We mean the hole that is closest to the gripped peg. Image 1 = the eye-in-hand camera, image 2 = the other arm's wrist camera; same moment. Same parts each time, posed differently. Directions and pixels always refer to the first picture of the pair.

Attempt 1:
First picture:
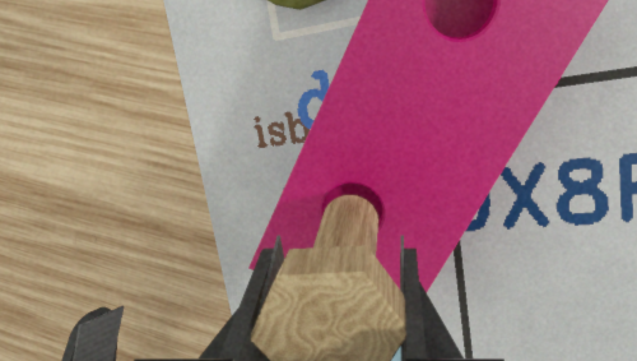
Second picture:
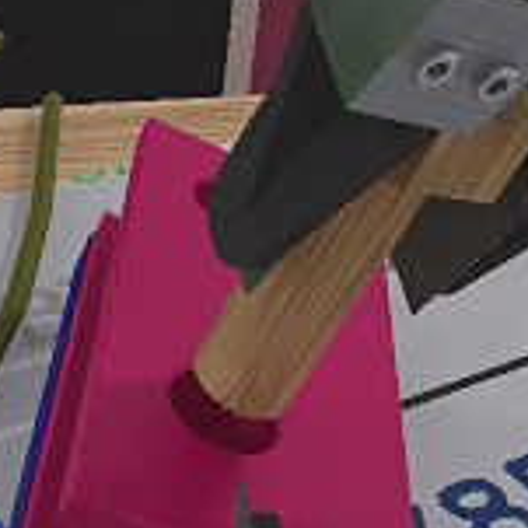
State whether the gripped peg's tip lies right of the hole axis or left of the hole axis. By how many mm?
0.0 mm
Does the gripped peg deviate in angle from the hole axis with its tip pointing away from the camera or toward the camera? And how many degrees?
0°
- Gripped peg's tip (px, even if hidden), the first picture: (350, 219)
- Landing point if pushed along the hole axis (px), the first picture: (352, 213)
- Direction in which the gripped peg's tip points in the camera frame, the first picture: [0.00, -0.42, 0.91]

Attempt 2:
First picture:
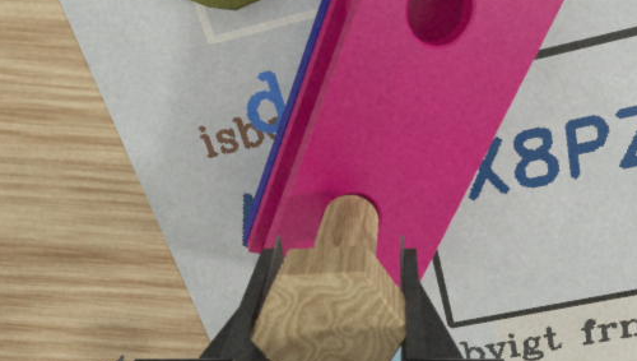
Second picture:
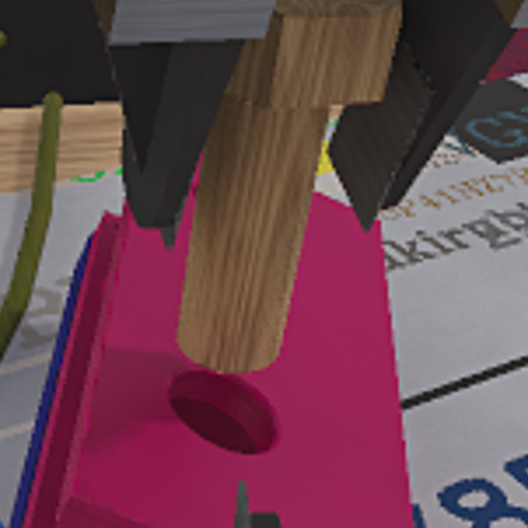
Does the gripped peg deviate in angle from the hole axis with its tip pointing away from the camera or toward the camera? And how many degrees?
12° away
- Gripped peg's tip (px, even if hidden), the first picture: (350, 219)
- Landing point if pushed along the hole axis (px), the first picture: (345, 206)
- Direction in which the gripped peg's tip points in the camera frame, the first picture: [0.00, -0.42, 0.91]

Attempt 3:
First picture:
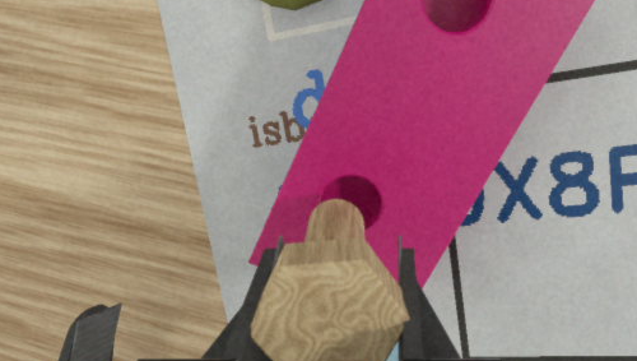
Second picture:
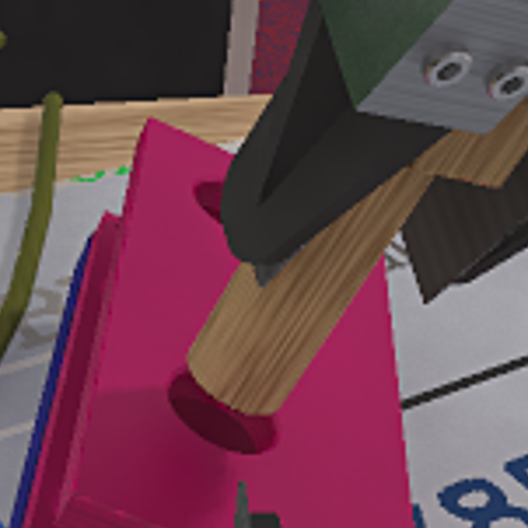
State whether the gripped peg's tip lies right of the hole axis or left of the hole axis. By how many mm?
3.5 mm left
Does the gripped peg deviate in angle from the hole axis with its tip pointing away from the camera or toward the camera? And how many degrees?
2° away
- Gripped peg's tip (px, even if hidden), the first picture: (336, 224)
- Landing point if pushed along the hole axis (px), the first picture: (338, 214)
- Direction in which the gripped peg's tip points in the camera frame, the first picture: [-0.08, -0.37, 0.93]
